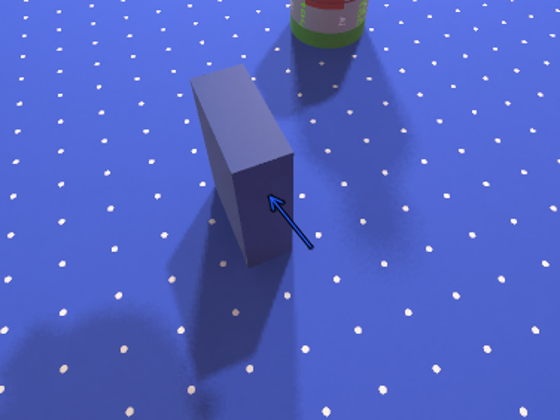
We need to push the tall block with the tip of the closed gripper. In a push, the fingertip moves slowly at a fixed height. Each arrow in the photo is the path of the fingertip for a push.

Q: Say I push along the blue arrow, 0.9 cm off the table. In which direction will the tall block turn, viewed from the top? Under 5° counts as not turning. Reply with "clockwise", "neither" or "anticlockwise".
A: neither
